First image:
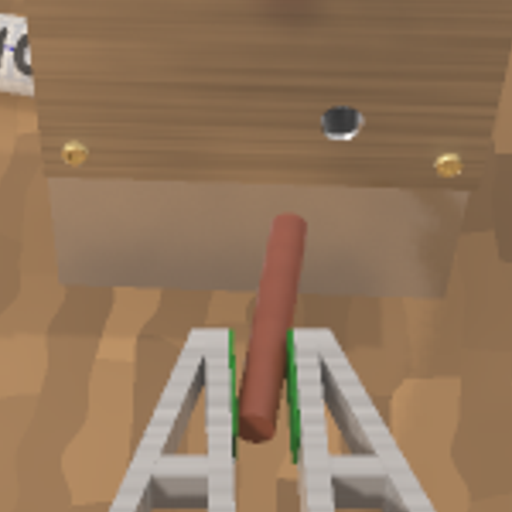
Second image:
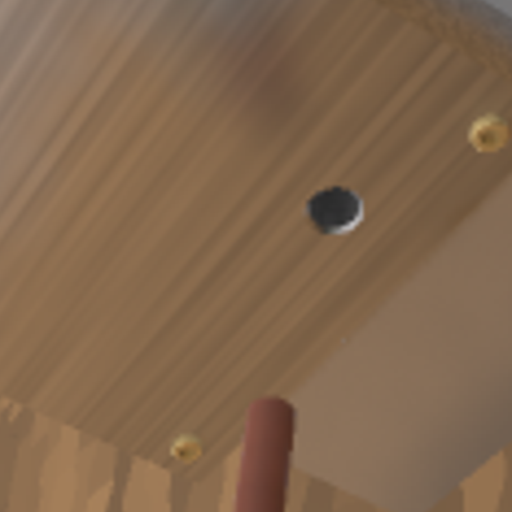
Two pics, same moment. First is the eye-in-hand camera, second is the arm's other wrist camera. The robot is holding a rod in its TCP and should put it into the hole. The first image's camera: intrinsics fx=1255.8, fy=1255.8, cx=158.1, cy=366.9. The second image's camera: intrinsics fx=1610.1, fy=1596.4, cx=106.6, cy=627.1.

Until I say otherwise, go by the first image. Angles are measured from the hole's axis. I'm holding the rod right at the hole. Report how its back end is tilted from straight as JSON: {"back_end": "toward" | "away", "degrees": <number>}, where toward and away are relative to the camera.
{"back_end": "toward", "degrees": 3}

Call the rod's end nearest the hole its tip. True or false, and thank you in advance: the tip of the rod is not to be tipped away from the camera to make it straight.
True

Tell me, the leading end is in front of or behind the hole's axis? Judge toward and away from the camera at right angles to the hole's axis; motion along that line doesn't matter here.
In front

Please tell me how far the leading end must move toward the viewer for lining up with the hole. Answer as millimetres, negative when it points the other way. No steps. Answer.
-3.7

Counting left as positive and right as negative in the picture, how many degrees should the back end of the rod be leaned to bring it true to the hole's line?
-7°

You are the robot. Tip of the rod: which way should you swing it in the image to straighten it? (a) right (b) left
b
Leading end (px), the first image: (289, 227)
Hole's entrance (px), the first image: (341, 123)
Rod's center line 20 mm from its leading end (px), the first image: (271, 330)
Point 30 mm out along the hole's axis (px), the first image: (347, 263)
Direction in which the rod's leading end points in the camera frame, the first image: [0.18, -0.72, 0.66]
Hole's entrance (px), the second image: (334, 211)
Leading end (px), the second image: (272, 412)
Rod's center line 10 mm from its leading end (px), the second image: (262, 488)
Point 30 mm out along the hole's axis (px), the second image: (343, 403)
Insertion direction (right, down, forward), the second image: [0.05, -0.80, 0.59]
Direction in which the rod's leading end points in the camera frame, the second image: [0.15, -0.84, 0.52]
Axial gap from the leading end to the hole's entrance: 26.3 mm
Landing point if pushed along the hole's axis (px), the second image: (270, 247)
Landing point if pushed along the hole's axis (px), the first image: (288, 106)
